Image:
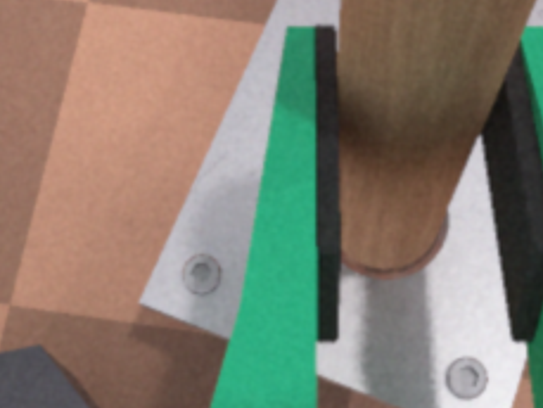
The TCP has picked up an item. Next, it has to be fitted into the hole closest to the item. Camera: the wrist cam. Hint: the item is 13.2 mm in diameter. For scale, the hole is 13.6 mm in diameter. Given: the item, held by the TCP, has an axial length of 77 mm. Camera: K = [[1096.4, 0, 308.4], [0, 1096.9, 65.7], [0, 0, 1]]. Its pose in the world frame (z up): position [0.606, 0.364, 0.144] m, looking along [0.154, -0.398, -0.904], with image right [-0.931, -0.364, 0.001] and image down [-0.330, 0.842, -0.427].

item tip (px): (384, 212)
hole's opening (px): (384, 216)
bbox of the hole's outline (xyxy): [327, 162, 441, 272]
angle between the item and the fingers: 67.7°
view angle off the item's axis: 16.0°
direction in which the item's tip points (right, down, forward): [0.00, 0.39, 0.92]
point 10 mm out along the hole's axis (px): (390, 188)
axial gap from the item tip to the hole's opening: 1 mm
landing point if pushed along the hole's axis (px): (383, 216)
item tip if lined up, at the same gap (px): (385, 212)
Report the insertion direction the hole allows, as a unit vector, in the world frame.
[0.00, 0.00, -1.00]
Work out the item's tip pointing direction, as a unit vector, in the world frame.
[0.01, -0.03, -1.00]
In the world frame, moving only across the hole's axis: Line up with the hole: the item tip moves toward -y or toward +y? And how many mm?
0 mm
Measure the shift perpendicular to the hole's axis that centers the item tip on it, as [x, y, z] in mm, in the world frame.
[-0.1, -0.1, 0.0]
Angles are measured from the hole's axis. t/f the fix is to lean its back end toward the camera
false
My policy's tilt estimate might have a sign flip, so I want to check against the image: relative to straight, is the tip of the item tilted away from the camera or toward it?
The tip is tilted away from the camera.
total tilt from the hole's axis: 2.1°
